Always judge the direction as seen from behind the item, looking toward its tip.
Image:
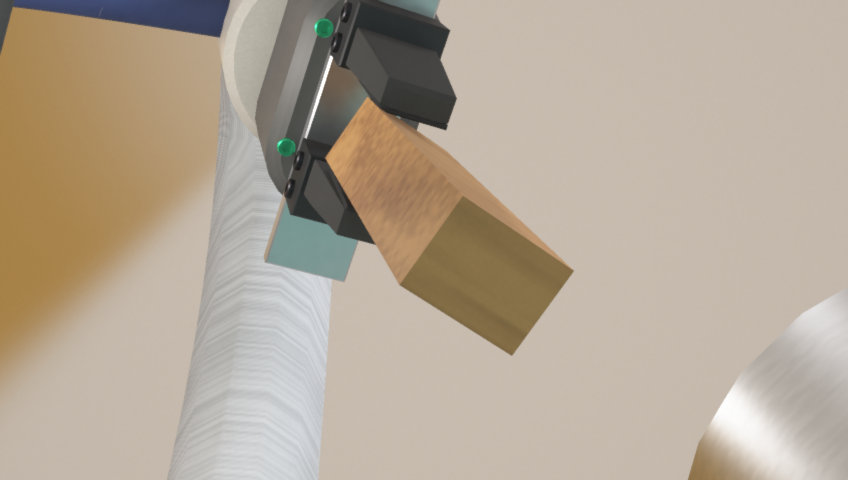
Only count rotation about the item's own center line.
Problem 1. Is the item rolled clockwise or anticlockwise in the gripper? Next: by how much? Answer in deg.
anticlockwise, 17°
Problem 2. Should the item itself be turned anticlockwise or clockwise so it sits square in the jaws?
clockwise
